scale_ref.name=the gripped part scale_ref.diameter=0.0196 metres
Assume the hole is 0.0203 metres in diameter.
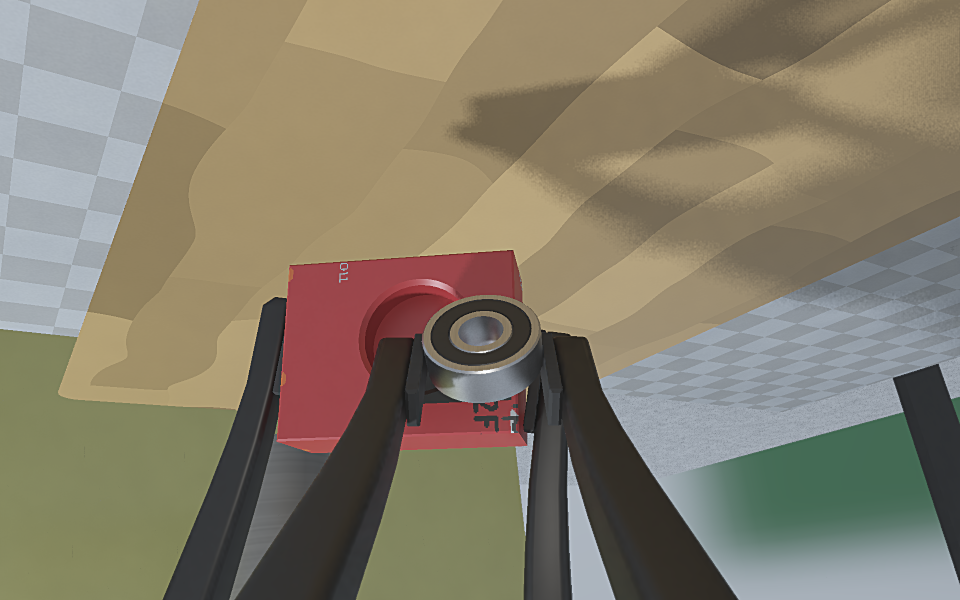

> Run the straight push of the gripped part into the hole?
No. Swing the gripped part's rear end 33 deg down in the image, pivoting on its leading end. Move the gripped part 13.4 mm left and 6.7 mm up in the image. Then push it straight in.
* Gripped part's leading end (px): (485, 360)
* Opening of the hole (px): (417, 335)
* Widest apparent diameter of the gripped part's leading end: 116 px
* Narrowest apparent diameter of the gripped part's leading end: 79 px
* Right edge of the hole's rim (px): (472, 333)
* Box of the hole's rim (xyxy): [363, 283, 471, 390]
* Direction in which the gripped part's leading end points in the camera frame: [0.11, 0.78, 0.61]
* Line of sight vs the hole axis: 20 deg
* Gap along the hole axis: 6.7 mm
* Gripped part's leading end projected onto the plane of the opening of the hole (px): (490, 369)
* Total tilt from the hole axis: 33 deg
